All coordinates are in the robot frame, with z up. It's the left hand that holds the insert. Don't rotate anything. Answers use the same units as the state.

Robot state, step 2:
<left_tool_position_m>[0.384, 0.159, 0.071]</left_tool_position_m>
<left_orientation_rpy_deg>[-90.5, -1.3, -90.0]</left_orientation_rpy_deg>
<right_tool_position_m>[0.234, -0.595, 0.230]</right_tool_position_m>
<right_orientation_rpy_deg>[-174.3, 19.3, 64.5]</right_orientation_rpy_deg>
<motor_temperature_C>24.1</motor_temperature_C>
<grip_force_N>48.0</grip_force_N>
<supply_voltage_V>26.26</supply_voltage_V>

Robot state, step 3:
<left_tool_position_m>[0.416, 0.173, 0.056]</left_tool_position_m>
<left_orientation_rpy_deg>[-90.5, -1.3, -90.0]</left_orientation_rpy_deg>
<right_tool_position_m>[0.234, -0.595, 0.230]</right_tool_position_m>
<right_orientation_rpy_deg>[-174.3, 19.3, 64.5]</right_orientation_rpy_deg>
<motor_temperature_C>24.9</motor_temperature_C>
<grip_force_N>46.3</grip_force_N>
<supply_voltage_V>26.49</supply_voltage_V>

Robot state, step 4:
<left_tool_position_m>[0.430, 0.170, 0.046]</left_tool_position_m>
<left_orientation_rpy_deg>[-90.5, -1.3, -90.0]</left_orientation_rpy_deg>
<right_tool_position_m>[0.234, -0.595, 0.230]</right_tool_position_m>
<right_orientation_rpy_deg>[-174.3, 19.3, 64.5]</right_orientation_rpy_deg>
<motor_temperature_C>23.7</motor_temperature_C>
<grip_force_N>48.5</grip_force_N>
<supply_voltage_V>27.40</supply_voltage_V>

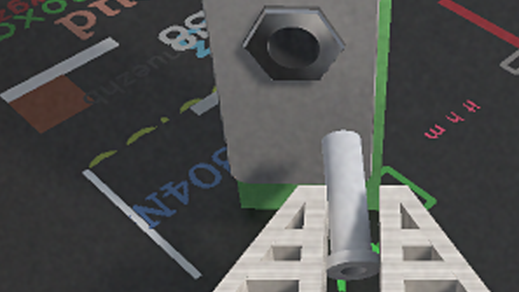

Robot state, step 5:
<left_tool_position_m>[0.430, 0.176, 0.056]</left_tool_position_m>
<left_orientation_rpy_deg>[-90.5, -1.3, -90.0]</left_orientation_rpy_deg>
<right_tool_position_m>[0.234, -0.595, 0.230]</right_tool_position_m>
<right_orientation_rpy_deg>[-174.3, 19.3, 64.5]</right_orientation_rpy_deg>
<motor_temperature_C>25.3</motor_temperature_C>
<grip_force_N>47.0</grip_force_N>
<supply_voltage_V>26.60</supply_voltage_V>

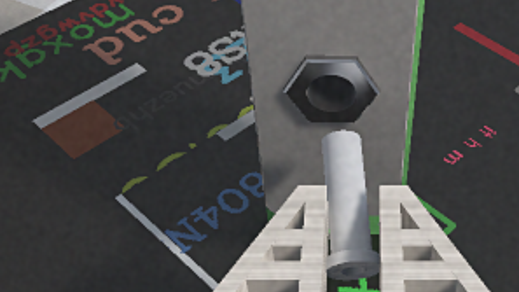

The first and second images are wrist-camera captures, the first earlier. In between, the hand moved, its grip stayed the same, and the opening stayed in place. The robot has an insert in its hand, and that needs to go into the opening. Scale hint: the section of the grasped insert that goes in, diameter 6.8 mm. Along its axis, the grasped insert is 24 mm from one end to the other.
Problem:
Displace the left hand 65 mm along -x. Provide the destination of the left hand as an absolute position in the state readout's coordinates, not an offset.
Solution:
[0.365, 0.176, 0.056]
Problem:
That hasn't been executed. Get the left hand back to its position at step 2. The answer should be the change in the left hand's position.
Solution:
[-0.046, -0.017, 0.015]
